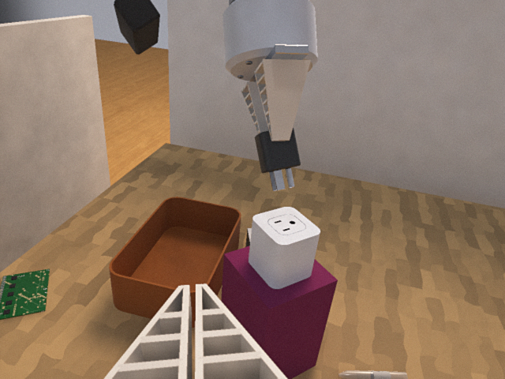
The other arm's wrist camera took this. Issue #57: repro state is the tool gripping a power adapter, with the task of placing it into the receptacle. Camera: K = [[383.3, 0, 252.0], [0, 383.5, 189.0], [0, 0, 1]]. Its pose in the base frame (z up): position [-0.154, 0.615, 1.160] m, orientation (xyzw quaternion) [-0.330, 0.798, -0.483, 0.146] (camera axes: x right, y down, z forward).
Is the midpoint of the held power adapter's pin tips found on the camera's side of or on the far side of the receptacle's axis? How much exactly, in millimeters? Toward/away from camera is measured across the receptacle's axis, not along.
Camera's side, 7.5 mm
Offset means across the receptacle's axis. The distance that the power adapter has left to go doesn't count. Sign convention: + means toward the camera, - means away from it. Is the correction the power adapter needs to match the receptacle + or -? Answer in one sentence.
The correction is -.
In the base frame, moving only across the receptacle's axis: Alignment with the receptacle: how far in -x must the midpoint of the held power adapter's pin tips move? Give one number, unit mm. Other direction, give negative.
+0.9
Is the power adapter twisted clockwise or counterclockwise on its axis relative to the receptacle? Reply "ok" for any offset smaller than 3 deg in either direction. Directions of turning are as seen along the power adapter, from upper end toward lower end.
Clockwise
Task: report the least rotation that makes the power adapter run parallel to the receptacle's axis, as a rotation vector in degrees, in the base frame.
[-10, -31, 0]
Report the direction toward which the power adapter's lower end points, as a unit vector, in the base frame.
[-0.51, 0.16, -0.84]
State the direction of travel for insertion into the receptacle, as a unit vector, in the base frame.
[0.00, 0.00, -1.00]
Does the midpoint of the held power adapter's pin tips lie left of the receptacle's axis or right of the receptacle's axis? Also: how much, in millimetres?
Left, 6.0 mm
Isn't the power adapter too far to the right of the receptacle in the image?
No
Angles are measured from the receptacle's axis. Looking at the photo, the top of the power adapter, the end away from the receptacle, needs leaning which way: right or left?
right
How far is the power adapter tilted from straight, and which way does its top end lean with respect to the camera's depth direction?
26.3 degrees, top end away from the camera
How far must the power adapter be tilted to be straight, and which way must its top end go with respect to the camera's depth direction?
26.3 degrees, top end toward the camera
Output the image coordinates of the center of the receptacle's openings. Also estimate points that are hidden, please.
(286, 224)
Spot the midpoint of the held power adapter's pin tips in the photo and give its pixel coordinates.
(284, 188)
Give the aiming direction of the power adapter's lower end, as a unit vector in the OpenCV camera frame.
[0.20, 0.98, 0.02]
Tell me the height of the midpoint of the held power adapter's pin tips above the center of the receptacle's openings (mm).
38.1 mm
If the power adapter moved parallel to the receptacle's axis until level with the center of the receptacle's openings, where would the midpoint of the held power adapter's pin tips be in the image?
(279, 228)
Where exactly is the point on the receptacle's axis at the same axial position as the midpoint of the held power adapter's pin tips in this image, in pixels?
(293, 185)
